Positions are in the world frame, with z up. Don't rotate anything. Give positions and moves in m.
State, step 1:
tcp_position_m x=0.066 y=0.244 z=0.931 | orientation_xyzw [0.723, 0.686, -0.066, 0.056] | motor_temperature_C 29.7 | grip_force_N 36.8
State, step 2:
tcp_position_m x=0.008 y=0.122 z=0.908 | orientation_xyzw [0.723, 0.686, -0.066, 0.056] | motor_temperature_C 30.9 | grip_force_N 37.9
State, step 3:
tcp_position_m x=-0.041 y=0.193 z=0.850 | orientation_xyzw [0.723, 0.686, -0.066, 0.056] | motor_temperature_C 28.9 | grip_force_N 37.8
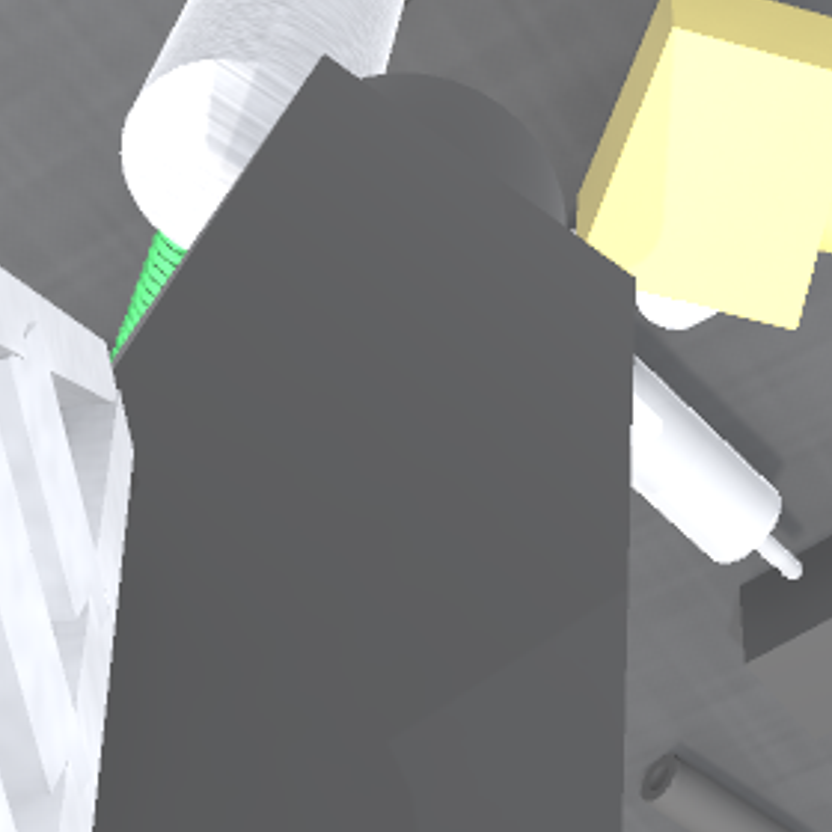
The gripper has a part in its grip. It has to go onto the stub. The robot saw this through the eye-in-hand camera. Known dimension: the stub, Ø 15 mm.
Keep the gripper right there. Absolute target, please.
x=-0.041 y=0.193 z=0.850

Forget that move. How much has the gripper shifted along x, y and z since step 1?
x=-0.107 y=-0.051 z=-0.081

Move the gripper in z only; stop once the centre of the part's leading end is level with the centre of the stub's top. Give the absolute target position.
x=-0.041 y=0.193 z=0.848
